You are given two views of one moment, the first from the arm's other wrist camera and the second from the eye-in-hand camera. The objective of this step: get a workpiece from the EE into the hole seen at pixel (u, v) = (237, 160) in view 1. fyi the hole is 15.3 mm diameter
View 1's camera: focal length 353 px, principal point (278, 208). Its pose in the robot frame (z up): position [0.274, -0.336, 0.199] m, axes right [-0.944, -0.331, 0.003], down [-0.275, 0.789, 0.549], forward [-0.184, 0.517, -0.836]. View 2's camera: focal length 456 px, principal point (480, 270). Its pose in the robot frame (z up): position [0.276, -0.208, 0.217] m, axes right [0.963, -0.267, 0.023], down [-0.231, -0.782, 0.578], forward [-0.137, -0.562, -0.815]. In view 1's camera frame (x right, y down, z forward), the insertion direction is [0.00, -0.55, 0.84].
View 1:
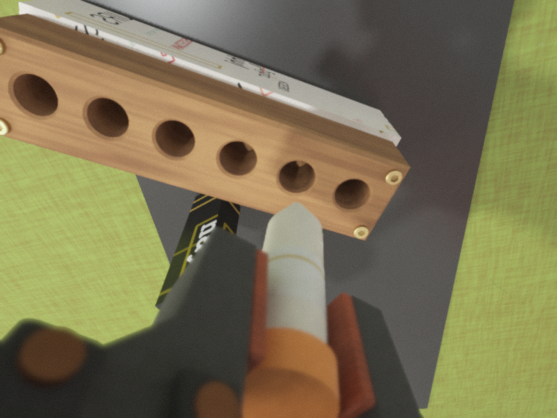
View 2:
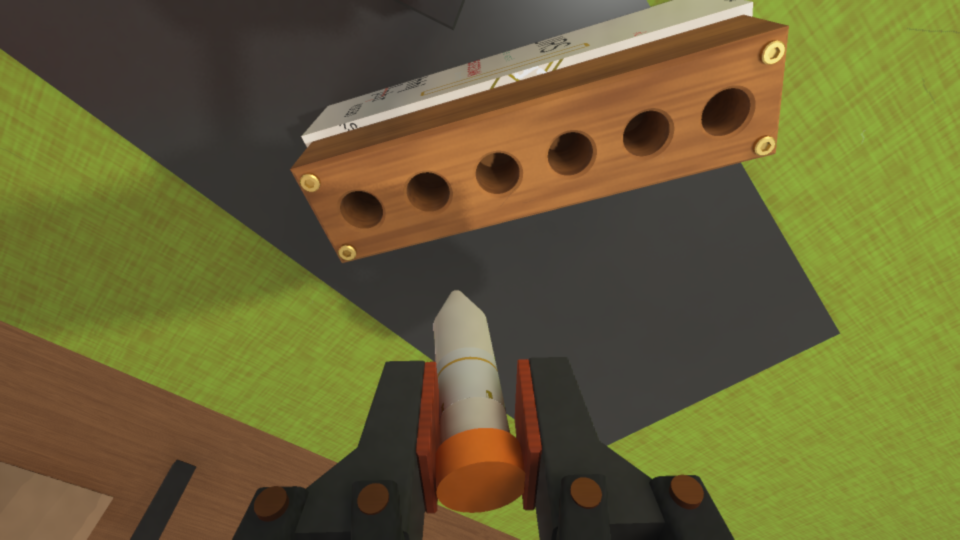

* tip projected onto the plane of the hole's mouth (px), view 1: (291, 145)
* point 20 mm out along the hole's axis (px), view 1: (232, 184)
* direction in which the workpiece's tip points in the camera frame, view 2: [-0.13, -0.57, 0.81]
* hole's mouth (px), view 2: (497, 175)
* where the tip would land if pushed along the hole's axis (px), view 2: (458, 219)
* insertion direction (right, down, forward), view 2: [-0.02, -0.58, 0.82]
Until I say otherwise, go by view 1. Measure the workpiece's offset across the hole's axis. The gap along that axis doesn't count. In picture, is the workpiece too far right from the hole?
Yes
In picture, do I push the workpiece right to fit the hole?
No
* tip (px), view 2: (456, 295)
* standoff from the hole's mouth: 4.44 cm
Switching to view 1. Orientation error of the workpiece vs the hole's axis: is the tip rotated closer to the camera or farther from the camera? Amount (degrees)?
farther, 3°
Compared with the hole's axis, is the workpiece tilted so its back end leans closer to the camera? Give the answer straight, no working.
yes
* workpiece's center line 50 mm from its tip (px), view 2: (477, 450)
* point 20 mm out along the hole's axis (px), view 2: (501, 201)
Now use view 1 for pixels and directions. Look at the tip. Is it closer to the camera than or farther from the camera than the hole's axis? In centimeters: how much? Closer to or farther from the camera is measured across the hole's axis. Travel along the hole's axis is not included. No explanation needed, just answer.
closer, 0.80 cm
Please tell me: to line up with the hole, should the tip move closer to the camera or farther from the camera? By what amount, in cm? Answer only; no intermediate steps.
farther, 0.80 cm
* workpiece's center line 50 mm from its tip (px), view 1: (284, 359)
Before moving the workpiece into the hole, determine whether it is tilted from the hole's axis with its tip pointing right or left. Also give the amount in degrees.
right, 5°
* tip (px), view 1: (296, 207)
